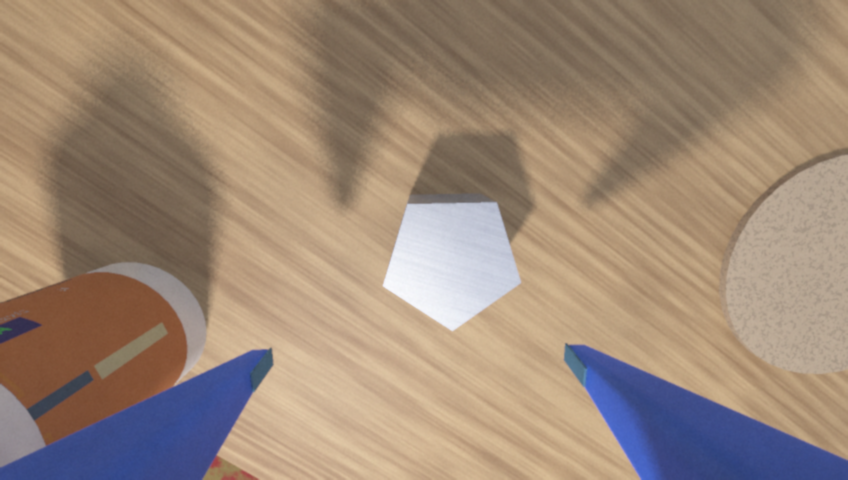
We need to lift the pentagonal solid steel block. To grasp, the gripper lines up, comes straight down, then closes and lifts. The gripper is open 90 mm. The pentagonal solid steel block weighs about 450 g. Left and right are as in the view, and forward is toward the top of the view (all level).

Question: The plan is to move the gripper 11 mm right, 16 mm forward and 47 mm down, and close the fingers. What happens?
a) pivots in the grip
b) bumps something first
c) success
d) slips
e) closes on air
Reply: c

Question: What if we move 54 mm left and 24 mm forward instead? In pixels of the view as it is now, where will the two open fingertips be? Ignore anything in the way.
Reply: (78, 282) and (387, 278)

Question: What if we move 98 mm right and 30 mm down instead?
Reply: (555, 314) and (783, 311)

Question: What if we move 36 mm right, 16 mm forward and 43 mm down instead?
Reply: (396, 266) and (613, 263)

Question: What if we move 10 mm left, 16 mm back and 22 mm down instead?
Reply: (271, 365) and (512, 361)
